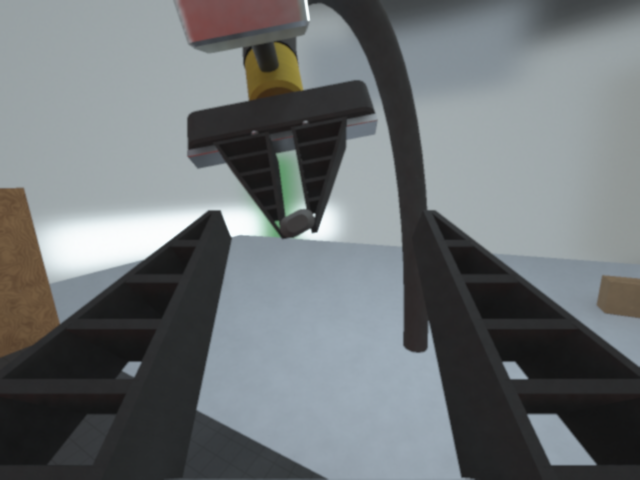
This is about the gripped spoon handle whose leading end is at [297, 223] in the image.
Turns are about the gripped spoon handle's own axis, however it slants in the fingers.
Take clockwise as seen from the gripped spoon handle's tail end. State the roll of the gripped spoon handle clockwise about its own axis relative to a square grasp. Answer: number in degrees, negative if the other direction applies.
18
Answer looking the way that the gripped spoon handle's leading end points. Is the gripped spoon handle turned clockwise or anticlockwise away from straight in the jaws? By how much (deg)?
Clockwise, 18°
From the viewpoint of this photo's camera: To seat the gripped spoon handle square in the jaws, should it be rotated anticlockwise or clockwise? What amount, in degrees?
Clockwise, 18°
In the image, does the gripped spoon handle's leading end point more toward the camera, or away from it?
Toward
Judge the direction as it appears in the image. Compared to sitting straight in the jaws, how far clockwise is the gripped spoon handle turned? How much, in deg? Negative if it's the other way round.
-18
